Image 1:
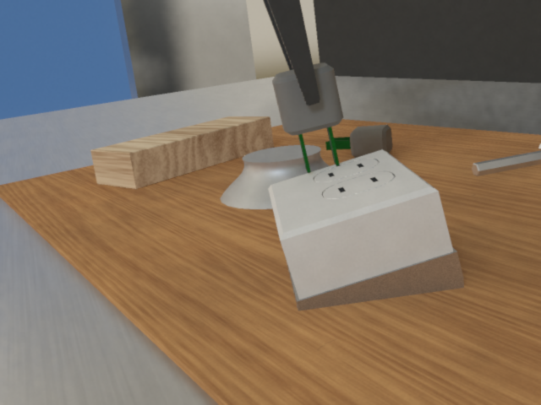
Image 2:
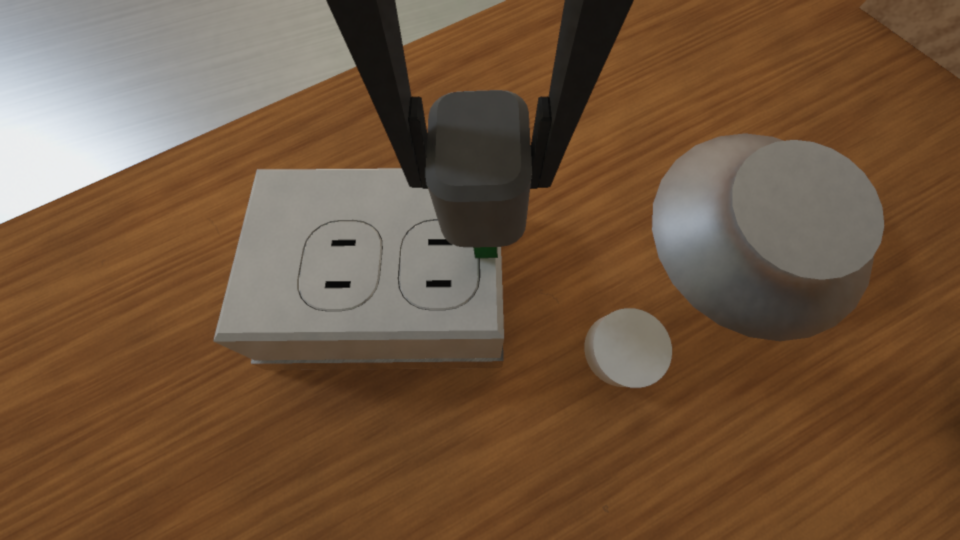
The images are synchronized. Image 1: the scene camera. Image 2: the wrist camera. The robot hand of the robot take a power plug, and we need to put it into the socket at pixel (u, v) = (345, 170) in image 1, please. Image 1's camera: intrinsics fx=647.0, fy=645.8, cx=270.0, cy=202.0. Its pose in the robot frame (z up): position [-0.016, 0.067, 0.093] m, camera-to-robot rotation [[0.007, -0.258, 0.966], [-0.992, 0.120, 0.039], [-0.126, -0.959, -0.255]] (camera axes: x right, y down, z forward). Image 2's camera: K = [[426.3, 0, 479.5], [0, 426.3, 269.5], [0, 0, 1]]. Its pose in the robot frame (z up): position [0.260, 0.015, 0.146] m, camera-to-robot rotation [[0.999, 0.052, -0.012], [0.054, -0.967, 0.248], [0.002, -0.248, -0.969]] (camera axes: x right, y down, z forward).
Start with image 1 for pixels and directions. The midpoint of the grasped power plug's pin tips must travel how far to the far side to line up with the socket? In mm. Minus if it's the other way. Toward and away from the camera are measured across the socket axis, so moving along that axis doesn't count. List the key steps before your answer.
Image 1: tip at (322, 168), socket at (345, 170)
Image 2: tip at (486, 235), socket at (439, 262)
Let g be the gap along the axis, d the offset away from image 1's camera, and s the offset to the right in image 1
s ≈ -9.1 mm
In image 1 it looks 3.6 mm out along the axis: 0.97 g + 0.24 d = 3.6
In image 2 it looks 14.3 mm across the axis (right is positive): 0.96 d - 0.29 s = 14.3
Solving: g = 0.7 mm, d = 12.1 mm
Answer: -12.1
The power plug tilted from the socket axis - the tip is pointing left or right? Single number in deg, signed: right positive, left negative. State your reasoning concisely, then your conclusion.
Tip at (322, 168)
20 mm back along its center line: (313, 123)
If it were straight, that would be at (309, 124)
The difference has a component of 3.3 px right
At about 2.36 px/mm, that's 3.3 / 2.36 = 1.4 mm
Its rear end leans asin(1.4 / 20) = 4° that way, so its tip points left
Answer: -4
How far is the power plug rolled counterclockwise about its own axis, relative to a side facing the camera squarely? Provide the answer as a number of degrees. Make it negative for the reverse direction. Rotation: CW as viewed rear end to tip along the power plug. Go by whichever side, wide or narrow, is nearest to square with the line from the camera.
5
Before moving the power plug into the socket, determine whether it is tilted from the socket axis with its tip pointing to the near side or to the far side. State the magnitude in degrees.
Far side, 3°
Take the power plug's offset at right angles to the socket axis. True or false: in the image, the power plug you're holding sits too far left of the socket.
True
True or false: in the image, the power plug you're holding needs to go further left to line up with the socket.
False
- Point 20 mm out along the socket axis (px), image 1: (332, 124)
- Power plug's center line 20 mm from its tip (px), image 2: (483, 199)
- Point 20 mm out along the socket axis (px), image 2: (432, 225)
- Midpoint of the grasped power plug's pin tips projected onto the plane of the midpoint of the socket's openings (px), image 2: (486, 236)
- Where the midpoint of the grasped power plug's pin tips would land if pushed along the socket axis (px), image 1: (323, 169)
